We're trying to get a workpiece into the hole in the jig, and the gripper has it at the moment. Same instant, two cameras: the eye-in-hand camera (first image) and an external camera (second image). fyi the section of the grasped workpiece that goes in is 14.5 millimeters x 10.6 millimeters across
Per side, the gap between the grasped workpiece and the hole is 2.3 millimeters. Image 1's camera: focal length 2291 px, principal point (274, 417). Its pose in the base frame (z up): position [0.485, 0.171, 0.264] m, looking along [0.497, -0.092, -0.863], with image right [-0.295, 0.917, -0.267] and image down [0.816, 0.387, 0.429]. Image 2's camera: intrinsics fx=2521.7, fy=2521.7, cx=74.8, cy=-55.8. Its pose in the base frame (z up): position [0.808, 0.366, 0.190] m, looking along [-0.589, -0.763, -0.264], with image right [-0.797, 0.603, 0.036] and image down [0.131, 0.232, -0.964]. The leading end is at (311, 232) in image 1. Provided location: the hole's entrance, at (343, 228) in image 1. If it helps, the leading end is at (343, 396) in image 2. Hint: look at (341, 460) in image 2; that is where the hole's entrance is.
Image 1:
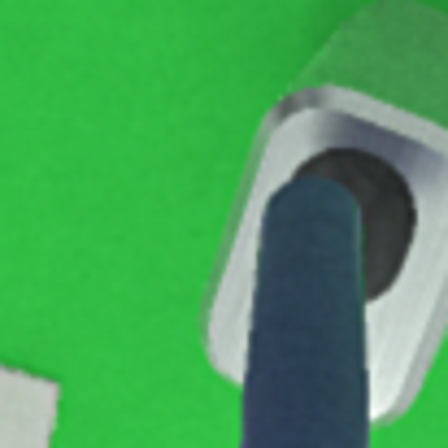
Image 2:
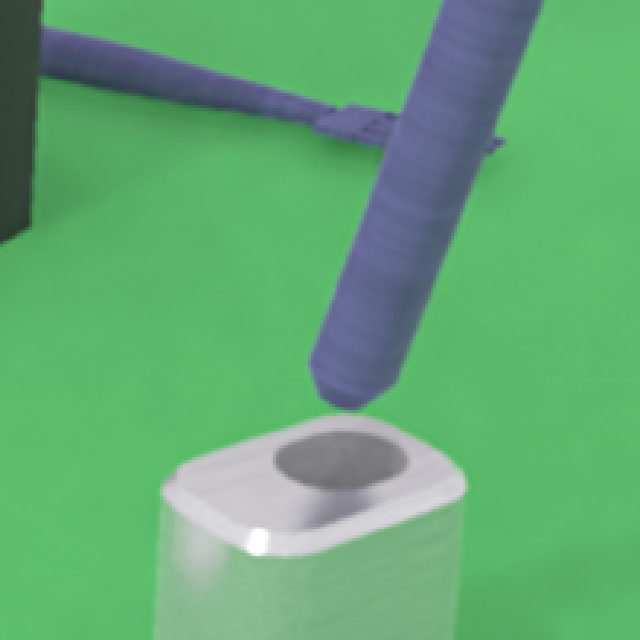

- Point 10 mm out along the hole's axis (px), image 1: (321, 262)
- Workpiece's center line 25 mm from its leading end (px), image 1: (308, 304)
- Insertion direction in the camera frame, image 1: [0.27, -0.43, 0.86]
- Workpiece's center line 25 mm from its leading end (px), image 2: (405, 233)
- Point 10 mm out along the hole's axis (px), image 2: (346, 391)
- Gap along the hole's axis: 8 mm
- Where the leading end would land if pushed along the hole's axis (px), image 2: (339, 449)
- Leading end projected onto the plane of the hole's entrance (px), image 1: (329, 206)
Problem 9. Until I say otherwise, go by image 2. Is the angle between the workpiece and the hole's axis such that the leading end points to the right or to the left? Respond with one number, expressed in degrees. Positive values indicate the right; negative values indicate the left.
-15
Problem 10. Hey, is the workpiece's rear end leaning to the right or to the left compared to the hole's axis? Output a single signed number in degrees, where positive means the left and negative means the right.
-15
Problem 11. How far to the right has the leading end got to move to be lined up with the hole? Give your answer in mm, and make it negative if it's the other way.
0
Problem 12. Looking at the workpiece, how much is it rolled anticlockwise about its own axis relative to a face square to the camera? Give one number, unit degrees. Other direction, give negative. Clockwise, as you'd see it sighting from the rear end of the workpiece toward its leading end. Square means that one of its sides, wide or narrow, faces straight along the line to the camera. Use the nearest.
-21
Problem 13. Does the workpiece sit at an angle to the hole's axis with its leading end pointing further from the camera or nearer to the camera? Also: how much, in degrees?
1° further
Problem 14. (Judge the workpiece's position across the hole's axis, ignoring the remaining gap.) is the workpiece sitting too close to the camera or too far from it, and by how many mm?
too far from the camera, 3 mm
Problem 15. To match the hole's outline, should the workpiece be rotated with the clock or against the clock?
with
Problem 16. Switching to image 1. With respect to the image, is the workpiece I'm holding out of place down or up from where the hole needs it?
up
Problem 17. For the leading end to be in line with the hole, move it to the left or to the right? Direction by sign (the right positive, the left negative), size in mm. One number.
2
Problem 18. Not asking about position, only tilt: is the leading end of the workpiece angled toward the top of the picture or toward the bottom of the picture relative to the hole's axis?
Down
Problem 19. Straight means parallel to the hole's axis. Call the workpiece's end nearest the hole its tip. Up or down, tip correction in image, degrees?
Up 6°
